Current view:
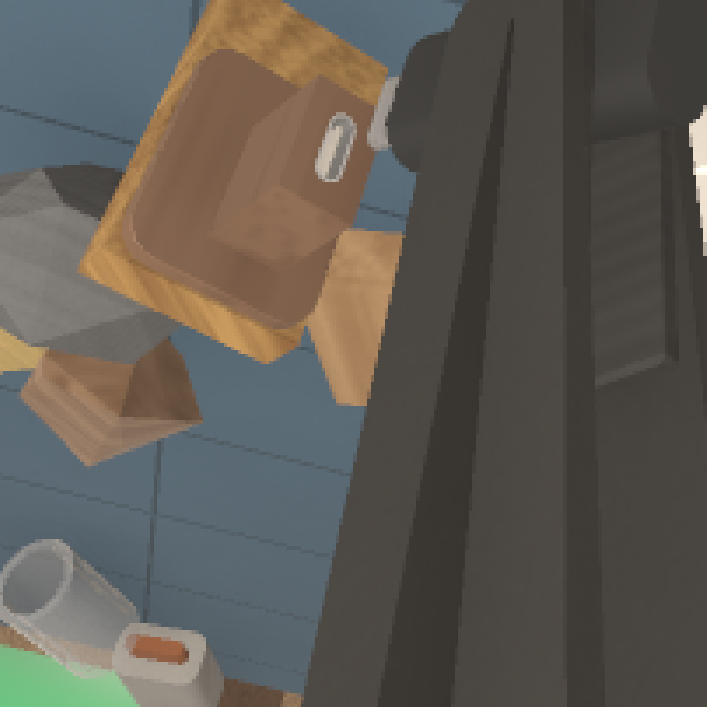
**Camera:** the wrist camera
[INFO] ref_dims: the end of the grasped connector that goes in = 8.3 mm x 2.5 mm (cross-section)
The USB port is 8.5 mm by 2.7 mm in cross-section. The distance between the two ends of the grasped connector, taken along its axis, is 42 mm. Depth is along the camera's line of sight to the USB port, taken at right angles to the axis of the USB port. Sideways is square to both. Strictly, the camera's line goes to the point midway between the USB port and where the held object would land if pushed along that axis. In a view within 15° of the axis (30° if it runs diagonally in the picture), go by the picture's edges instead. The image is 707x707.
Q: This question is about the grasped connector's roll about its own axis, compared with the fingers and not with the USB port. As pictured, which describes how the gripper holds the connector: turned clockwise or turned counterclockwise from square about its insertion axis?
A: It's held turned counterclockwise from square.
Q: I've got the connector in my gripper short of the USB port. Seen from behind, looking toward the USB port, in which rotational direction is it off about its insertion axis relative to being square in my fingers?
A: Counter-clockwise
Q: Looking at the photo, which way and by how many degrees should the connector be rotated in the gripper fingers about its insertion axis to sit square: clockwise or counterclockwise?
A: clockwise, 7°
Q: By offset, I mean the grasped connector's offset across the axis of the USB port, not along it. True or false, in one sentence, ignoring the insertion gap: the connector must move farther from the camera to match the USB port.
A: True, it must move farther from the camera.
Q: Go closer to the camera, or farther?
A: Farther.
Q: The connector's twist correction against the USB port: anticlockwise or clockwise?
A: The twist correction is clockwise.
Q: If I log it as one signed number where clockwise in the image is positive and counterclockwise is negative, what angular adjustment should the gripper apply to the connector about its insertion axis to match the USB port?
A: 7°
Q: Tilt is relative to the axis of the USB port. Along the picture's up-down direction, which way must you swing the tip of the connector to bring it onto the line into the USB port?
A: Downward
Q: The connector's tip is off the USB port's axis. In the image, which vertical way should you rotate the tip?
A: Down
